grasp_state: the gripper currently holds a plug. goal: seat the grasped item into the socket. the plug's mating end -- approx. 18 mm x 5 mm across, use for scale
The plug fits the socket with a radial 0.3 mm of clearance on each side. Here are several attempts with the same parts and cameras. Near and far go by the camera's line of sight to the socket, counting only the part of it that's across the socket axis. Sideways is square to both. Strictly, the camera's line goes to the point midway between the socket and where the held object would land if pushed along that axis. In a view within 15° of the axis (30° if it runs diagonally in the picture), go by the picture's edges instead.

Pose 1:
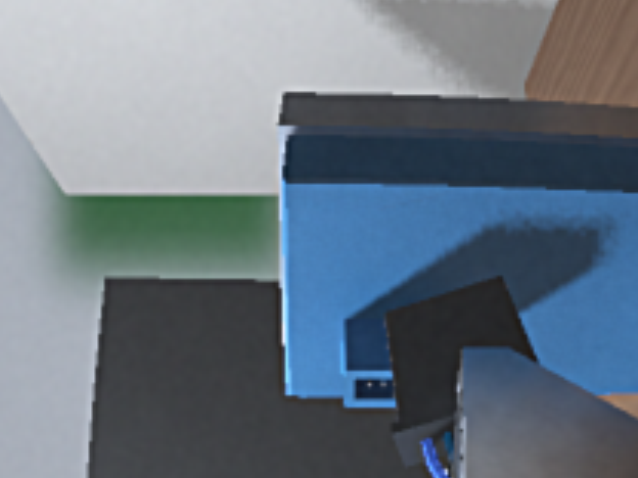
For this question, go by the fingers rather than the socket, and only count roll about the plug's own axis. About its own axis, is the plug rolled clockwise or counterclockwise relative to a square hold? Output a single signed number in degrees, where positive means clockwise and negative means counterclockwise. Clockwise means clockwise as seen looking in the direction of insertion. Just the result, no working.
-21
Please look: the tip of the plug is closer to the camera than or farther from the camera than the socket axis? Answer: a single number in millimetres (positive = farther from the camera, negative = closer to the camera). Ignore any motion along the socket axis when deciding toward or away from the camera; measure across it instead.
-30.2
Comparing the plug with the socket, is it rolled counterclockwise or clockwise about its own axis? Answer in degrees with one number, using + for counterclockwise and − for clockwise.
21

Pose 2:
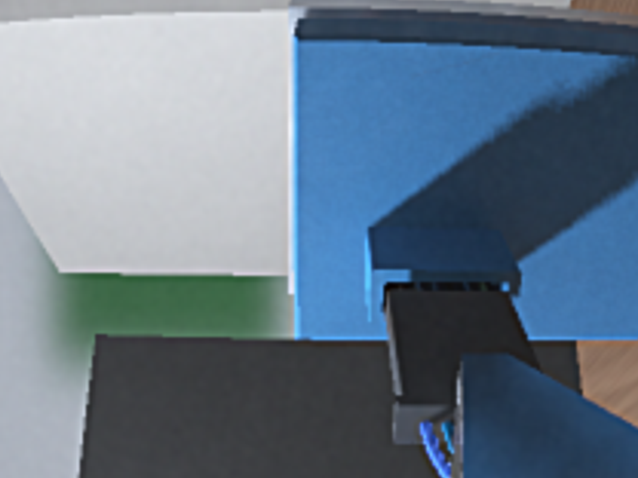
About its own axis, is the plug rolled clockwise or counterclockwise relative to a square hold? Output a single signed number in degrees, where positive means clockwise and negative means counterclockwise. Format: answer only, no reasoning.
0
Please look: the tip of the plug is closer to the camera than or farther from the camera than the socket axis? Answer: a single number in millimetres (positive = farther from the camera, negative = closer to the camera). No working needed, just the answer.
0.0
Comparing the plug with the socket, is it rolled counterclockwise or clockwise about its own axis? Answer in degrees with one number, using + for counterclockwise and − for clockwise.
0

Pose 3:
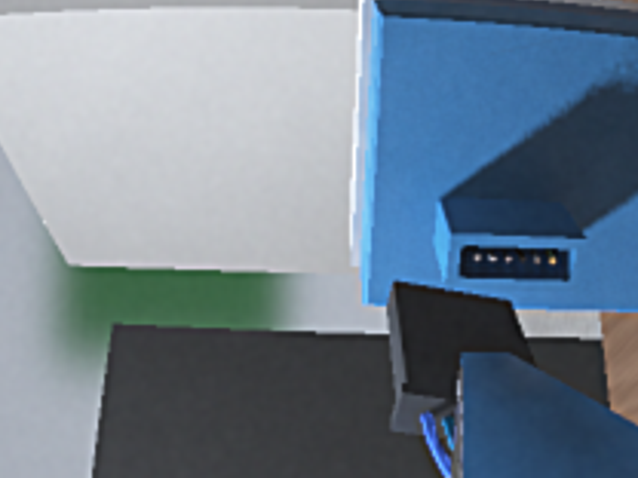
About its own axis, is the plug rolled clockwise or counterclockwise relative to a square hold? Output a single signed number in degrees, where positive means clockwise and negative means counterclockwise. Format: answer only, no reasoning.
10
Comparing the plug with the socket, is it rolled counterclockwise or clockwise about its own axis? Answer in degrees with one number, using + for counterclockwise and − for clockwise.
-9

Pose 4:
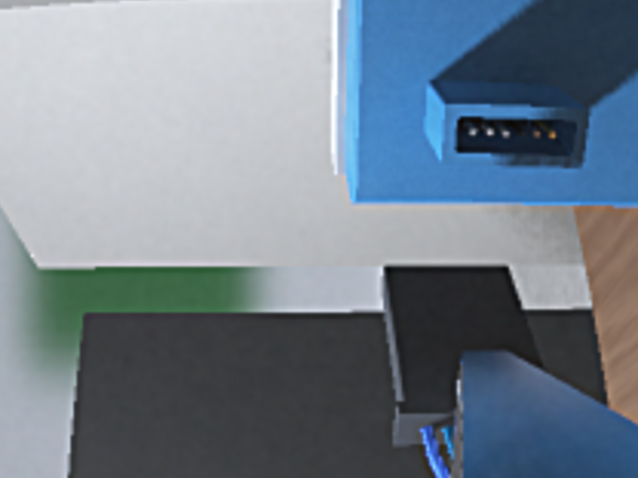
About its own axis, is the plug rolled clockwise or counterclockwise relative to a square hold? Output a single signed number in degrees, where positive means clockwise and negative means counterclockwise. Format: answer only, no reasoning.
0
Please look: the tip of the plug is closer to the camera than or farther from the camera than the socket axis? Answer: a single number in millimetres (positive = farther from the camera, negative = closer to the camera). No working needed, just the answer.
8.6
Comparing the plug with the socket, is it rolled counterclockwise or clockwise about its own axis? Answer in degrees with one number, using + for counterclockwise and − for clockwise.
0

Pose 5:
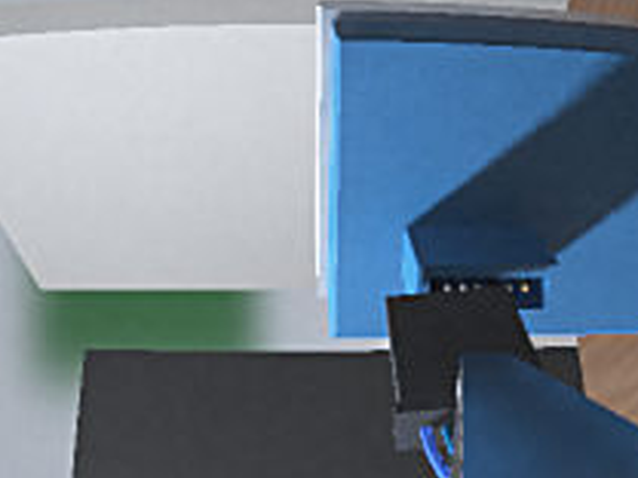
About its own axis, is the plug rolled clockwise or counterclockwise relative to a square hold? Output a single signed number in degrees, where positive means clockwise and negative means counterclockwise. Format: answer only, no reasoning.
-6
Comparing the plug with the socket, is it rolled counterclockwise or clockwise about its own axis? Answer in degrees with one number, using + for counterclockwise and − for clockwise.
6

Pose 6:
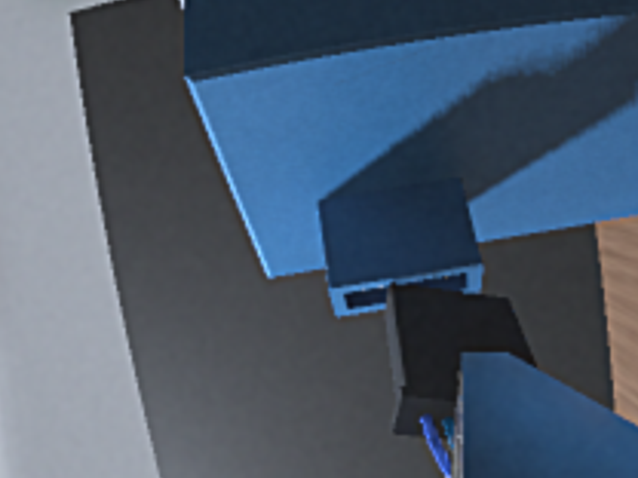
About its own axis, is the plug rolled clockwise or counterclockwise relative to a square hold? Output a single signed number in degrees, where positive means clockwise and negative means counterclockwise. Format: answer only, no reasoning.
8
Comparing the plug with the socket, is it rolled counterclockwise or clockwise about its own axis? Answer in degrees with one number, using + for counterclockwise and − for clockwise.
-18

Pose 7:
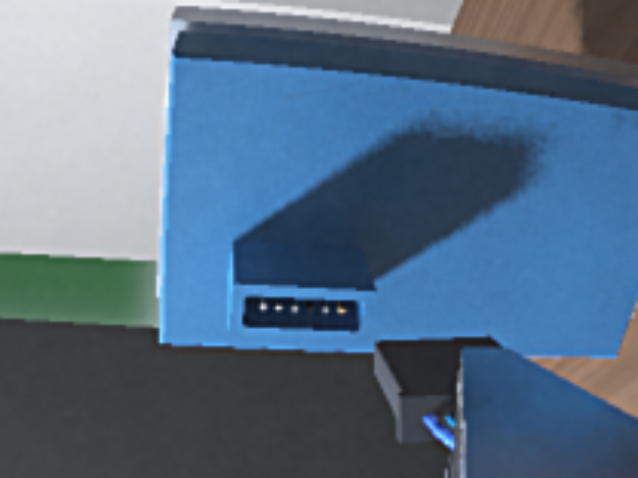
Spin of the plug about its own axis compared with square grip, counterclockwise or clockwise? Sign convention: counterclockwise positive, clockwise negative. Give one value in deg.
1
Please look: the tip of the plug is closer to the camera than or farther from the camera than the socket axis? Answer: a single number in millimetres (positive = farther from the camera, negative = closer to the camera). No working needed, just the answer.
7.6
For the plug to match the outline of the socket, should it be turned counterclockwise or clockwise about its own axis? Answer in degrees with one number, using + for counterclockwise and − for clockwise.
-6

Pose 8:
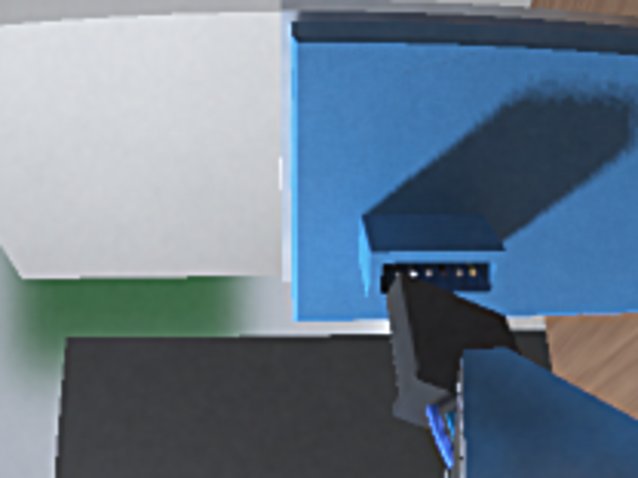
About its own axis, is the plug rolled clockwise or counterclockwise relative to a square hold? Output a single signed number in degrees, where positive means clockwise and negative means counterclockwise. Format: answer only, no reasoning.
24
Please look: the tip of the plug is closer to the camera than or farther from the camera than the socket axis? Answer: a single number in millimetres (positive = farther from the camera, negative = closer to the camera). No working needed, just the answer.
-1.8
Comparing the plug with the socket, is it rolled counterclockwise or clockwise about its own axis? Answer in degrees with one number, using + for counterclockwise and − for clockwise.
-24
